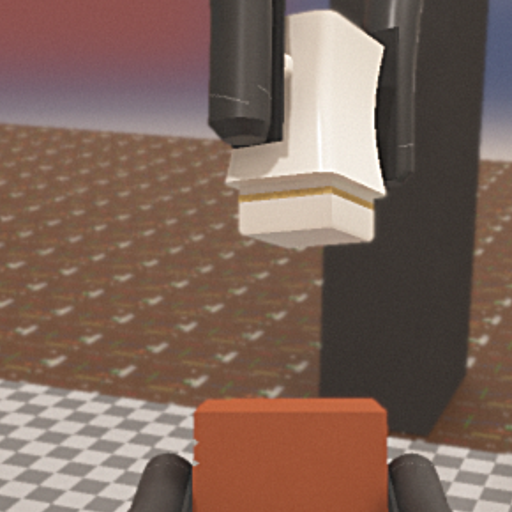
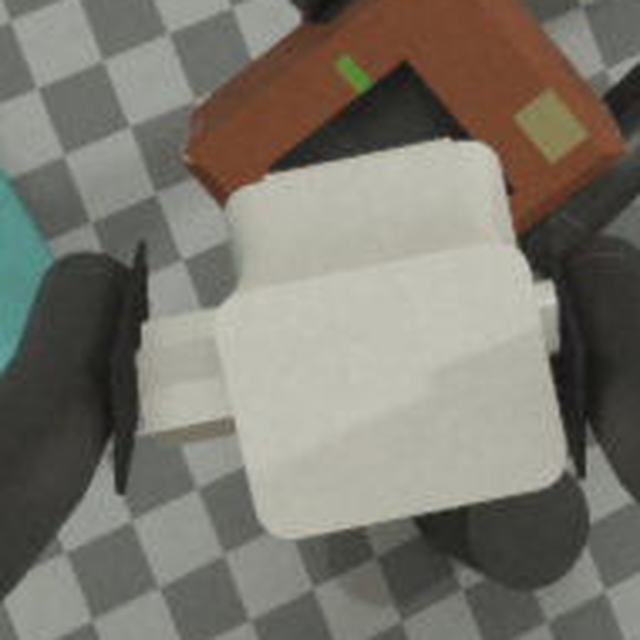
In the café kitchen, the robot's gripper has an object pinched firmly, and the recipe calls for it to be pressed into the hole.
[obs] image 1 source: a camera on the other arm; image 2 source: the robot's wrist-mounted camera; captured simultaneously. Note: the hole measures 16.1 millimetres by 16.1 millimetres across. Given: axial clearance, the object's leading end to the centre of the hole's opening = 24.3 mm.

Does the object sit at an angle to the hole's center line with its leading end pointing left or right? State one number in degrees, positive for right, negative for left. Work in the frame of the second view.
0.0

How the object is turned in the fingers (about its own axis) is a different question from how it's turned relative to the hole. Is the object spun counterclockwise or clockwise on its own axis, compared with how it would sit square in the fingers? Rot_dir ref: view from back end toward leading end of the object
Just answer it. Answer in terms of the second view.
counterclockwise

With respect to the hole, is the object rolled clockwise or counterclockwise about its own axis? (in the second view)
clockwise

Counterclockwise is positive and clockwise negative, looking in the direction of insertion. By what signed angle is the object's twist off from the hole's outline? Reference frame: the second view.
-27.2°

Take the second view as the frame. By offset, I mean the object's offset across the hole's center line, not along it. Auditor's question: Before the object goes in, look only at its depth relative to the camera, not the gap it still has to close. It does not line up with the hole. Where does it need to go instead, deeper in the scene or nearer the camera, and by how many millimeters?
Deeper in the scene, 2.7 mm

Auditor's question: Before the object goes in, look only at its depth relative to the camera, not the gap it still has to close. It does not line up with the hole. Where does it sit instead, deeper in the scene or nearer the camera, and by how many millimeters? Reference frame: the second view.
Nearer the camera, 2.7 mm
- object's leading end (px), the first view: [307, 238]
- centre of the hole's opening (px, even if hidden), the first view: [285, 402]
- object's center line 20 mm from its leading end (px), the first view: [306, 107]
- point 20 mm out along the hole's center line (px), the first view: [285, 266]
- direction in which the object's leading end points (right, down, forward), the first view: [0.00, 0.99, -0.13]
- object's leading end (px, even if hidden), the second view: [376, 241]
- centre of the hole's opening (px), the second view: [391, 179]
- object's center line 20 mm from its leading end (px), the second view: [385, 333]
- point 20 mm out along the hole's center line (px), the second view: [401, 253]
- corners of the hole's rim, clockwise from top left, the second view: [266, 167], [405, 57], [516, 190], [378, 297]
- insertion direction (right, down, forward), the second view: [-0.02, -0.19, 0.98]
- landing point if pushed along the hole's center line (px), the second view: [367, 152]
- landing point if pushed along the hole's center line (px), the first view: [307, 402]

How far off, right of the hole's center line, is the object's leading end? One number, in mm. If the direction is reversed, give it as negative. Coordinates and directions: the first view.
3.3

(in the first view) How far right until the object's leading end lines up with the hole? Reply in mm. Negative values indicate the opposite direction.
-3.3
